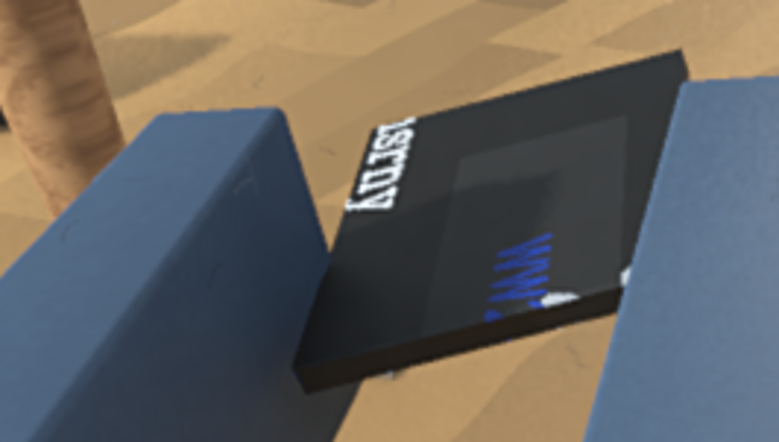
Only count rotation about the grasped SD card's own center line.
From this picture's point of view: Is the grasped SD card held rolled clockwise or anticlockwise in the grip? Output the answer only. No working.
anticlockwise
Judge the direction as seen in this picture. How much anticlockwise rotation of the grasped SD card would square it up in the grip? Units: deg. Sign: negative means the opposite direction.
-9
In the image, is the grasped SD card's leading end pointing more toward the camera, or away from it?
away
